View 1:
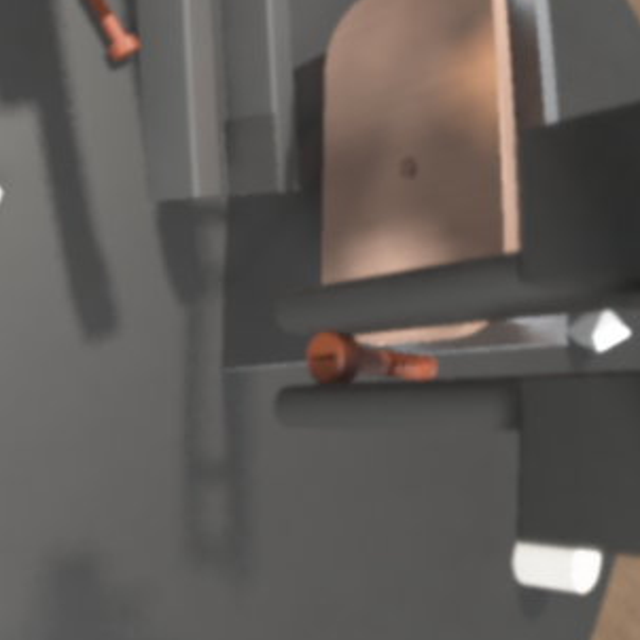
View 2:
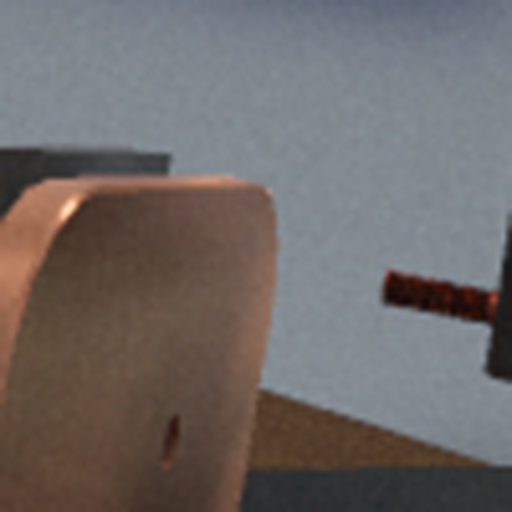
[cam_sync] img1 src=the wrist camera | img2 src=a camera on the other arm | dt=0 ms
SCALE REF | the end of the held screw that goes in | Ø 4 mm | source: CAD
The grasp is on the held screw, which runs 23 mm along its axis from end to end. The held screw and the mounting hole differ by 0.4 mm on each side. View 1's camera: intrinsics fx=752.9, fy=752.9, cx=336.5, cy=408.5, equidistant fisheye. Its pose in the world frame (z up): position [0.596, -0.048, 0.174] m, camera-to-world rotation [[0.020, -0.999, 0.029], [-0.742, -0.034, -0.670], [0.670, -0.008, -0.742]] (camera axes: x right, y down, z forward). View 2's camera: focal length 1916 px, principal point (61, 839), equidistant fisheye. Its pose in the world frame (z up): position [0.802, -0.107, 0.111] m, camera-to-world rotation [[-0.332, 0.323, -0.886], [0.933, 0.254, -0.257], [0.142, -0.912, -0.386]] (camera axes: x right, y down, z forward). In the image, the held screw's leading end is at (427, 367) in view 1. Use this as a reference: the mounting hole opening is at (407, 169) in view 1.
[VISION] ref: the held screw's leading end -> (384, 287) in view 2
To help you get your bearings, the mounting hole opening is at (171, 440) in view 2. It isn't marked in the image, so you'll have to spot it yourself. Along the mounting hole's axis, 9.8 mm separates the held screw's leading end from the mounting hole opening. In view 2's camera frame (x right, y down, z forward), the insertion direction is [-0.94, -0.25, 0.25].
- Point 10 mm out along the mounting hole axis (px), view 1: (369, 155)
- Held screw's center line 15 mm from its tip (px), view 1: (361, 360)
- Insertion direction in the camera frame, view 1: [0.74, 0.02, 0.67]
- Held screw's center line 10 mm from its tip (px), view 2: (480, 305)
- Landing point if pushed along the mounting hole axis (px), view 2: (293, 269)
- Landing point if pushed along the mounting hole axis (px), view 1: (464, 371)
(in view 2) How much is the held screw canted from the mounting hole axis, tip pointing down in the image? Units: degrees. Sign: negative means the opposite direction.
+1
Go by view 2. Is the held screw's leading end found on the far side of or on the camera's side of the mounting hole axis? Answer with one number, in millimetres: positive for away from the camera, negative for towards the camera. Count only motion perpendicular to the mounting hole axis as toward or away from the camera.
+37.1
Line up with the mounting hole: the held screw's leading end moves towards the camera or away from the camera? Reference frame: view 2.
Towards
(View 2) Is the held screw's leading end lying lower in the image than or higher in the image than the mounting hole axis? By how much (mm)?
18.1 mm higher
